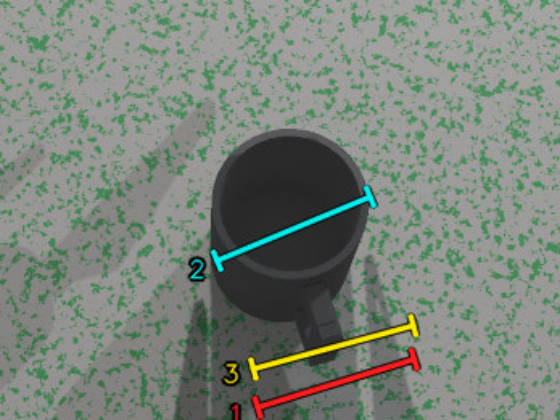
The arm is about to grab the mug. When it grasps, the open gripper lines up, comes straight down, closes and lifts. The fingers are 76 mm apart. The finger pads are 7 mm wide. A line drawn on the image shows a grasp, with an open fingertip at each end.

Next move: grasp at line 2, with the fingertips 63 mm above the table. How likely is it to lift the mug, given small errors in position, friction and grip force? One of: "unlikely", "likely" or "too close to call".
likely
